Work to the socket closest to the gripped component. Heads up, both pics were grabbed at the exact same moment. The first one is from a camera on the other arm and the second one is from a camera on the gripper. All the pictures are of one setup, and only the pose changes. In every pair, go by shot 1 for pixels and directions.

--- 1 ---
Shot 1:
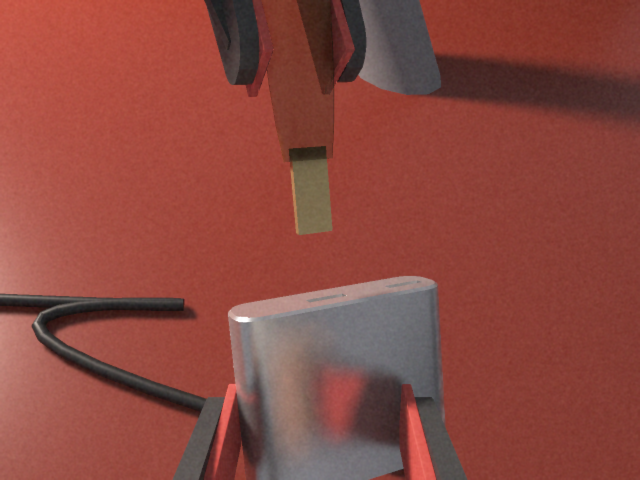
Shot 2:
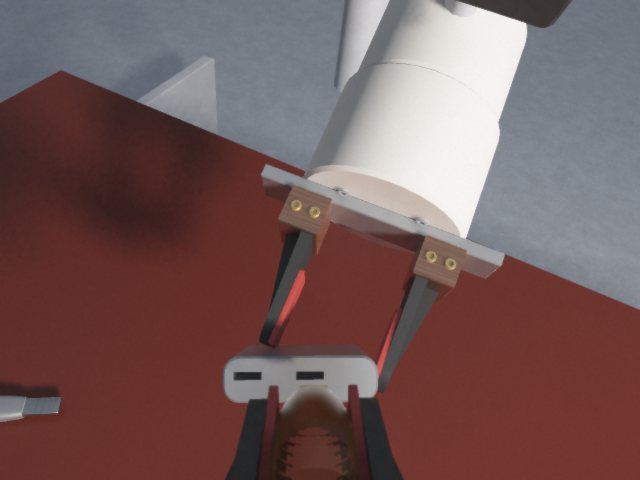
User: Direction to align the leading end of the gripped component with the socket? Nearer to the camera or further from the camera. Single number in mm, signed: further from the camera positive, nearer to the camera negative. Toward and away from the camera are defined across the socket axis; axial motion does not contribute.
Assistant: -1

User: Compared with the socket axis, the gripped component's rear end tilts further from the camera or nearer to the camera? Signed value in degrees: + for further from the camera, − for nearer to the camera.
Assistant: 0.0

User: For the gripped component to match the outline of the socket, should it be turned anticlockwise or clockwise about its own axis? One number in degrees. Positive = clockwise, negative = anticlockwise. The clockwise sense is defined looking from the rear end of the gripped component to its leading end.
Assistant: 0.2

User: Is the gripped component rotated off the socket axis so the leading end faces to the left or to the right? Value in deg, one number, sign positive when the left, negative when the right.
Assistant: 0.0

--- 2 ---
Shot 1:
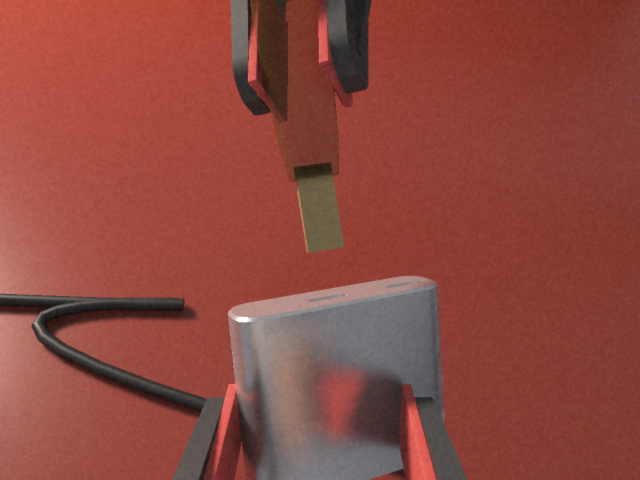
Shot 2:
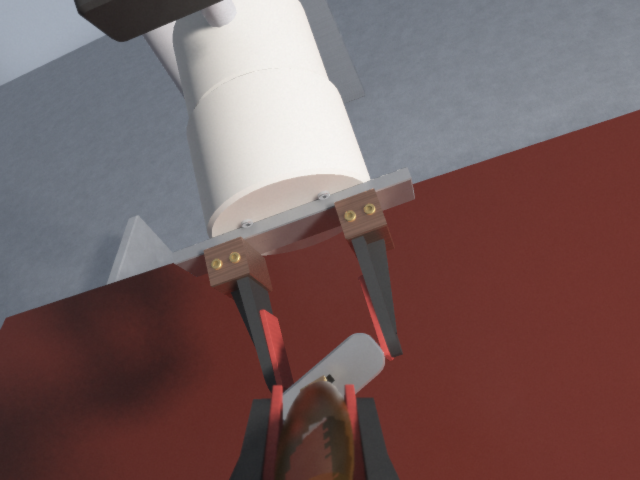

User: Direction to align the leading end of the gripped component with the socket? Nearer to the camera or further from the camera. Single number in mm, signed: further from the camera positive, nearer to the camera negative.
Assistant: 2

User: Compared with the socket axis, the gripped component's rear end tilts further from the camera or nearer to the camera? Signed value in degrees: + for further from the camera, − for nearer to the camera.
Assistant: 7.2

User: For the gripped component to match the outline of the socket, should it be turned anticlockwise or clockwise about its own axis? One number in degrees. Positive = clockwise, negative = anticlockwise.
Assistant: -9.3

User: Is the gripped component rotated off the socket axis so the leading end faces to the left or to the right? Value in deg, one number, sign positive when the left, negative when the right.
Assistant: -4.3

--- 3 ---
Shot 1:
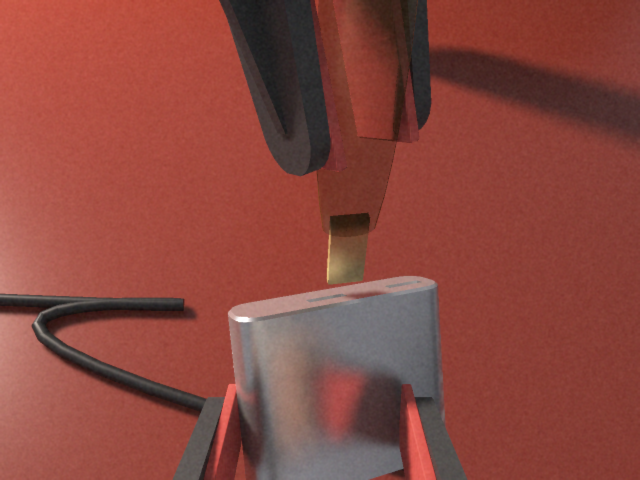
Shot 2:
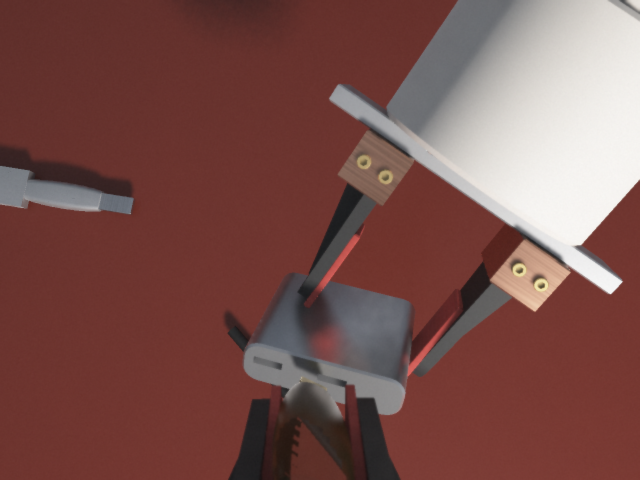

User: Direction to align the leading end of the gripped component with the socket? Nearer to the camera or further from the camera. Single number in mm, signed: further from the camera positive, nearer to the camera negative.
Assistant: -2

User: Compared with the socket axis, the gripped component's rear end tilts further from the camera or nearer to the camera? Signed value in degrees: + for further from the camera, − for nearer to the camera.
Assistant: -34.3

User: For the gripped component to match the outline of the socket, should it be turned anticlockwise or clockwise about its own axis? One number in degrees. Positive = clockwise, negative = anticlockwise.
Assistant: -13.0

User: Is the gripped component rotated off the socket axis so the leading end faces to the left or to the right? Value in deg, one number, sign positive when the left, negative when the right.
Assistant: 5.8

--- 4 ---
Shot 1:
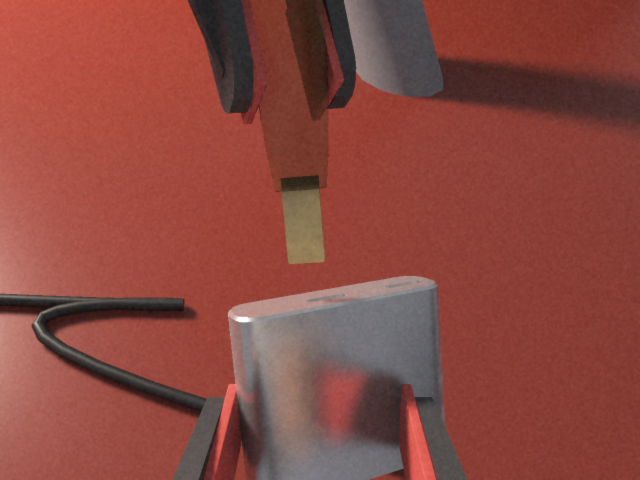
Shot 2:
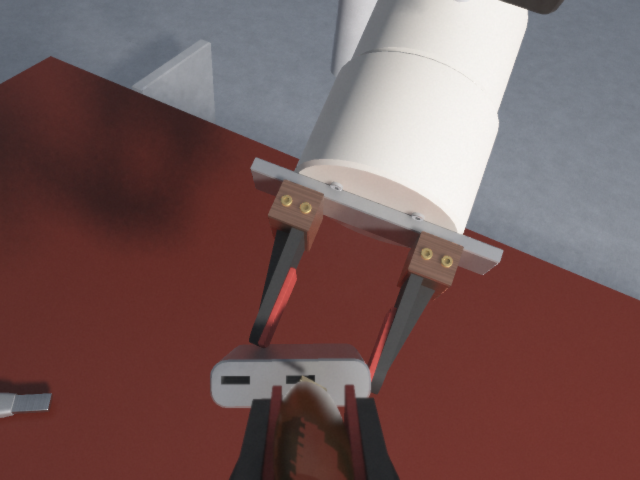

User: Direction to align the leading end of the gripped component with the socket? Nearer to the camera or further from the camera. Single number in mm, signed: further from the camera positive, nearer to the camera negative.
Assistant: 2

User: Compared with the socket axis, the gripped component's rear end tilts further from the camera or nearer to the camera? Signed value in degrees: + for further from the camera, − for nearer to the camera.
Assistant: 0.0

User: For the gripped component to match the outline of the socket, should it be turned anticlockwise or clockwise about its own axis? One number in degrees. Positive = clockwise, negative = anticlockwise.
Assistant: -29.1

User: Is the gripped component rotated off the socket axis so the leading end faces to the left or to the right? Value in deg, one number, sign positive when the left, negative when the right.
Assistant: 0.0
